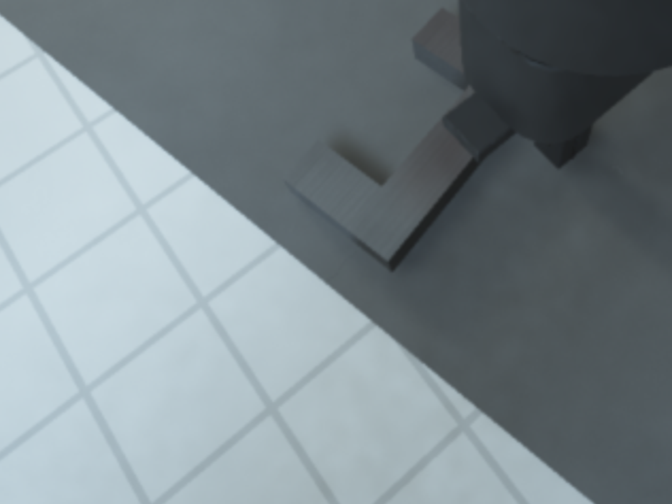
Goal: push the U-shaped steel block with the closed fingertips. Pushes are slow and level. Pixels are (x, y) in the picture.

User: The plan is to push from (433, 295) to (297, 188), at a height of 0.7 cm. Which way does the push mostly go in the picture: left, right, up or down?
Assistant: left

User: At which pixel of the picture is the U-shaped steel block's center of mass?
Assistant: (429, 139)

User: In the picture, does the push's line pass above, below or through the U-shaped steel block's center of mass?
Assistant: Below it

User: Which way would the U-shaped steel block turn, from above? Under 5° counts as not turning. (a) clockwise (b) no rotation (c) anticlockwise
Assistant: a
